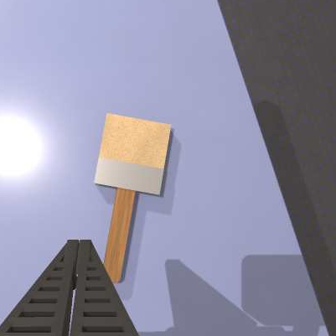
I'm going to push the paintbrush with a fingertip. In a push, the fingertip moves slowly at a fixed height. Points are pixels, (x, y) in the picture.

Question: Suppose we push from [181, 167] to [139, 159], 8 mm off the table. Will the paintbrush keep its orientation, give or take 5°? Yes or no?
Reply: No
